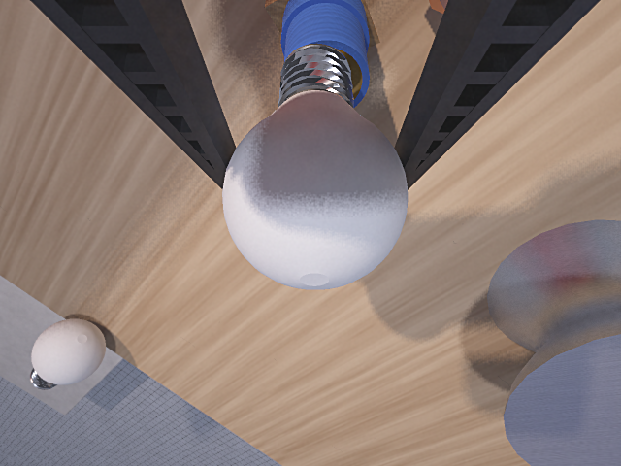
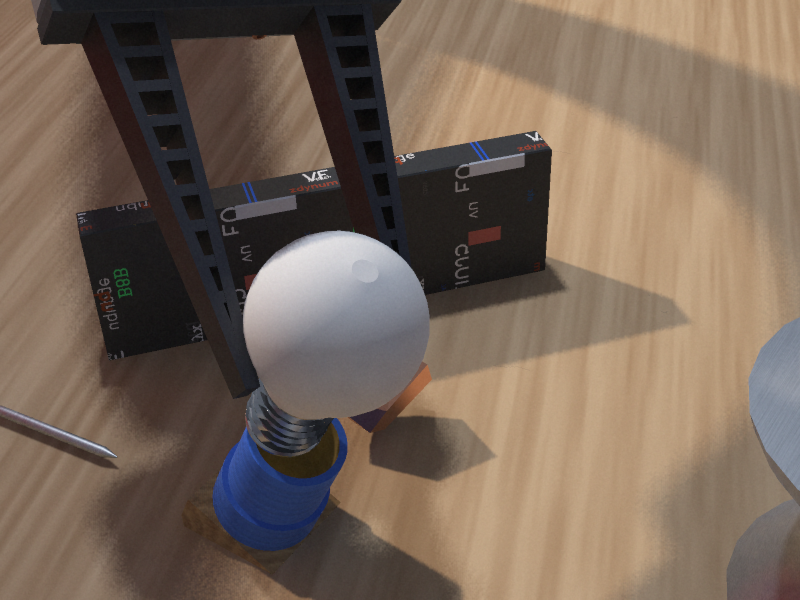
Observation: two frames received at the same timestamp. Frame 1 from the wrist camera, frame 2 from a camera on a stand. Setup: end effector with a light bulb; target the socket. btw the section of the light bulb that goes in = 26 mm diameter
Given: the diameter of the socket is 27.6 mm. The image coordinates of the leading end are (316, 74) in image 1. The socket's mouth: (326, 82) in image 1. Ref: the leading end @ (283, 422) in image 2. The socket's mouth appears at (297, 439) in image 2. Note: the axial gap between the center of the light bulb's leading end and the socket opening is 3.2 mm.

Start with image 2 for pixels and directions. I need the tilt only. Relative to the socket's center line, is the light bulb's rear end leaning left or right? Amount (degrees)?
right, 1 deg
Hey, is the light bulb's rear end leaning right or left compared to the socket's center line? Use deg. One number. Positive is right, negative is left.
1
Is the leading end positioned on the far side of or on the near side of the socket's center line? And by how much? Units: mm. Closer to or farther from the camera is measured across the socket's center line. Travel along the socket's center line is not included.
far side, 1 mm
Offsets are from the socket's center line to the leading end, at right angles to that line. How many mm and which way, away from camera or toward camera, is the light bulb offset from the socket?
1 mm away from the camera.
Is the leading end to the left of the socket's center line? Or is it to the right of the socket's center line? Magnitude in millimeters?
left, 6 mm
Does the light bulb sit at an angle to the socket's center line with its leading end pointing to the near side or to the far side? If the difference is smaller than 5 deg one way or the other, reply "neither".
neither
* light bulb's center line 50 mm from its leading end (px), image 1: (315, 179)
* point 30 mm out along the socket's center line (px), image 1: (327, 135)
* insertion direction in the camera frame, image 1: [0.00, -0.81, 0.58]
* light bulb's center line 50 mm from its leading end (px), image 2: (329, 337)
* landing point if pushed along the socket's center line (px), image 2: (280, 427)
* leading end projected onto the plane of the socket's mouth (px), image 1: (316, 69)
